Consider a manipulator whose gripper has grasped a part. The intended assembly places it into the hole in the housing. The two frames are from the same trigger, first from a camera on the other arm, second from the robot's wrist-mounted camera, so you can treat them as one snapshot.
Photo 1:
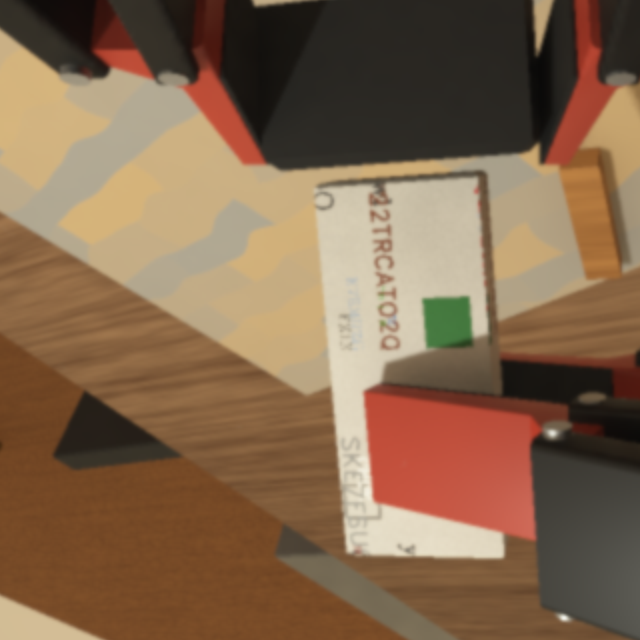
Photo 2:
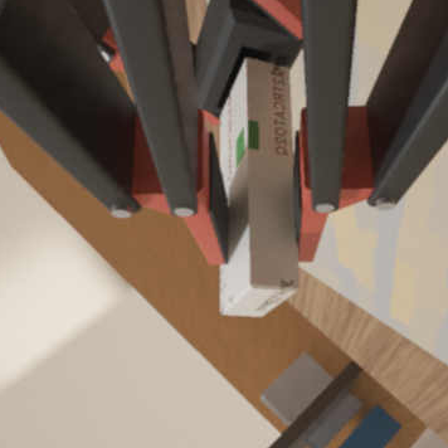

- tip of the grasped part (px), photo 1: [402, 176]
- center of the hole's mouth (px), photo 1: [399, 161]
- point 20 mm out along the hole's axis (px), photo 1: [406, 256]
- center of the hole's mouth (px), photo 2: [249, 84]
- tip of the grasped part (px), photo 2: [252, 91]
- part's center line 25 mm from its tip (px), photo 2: [254, 152]
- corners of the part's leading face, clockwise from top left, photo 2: [247, 57], [286, 67], [256, 120], [223, 113]
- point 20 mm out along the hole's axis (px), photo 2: [250, 131]
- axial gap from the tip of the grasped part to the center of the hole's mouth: 3 mm
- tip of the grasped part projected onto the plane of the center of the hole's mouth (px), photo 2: [252, 84]
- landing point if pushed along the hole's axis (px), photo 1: [401, 161]
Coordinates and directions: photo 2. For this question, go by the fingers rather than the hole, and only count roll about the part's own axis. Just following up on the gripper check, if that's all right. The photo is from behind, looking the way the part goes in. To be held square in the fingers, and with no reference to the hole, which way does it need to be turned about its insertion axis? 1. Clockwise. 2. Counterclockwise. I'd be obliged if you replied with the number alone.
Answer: 2
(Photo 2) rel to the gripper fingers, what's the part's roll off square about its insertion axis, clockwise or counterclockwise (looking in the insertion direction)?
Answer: clockwise
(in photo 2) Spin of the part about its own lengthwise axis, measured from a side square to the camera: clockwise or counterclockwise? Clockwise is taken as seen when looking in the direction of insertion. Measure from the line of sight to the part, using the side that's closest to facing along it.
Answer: clockwise
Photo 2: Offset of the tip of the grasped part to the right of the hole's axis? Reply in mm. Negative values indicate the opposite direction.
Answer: 1
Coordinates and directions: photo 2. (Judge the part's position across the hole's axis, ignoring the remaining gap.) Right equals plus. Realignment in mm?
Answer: -1 mm
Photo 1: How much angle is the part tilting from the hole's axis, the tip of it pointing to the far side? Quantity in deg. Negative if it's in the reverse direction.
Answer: 0
